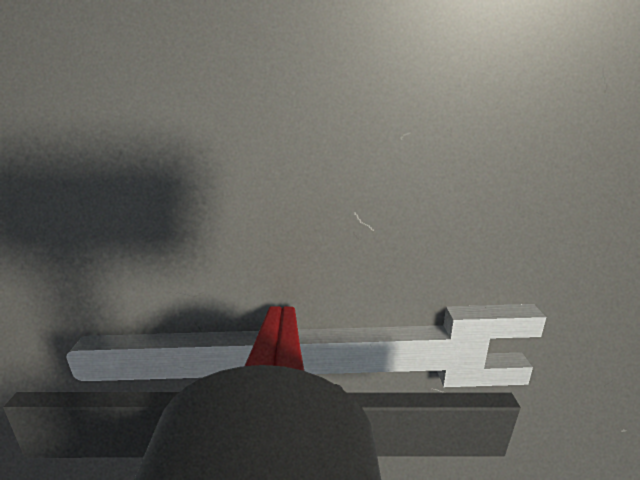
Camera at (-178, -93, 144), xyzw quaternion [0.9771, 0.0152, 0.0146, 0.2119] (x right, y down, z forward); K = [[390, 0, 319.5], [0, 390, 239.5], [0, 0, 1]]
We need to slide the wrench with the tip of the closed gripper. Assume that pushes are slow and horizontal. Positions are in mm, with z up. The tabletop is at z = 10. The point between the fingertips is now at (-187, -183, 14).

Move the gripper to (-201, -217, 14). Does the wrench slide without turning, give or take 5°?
No.

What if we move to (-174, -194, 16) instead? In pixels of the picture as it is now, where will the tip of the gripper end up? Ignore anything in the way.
(314, 336)

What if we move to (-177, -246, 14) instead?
(304, 424)
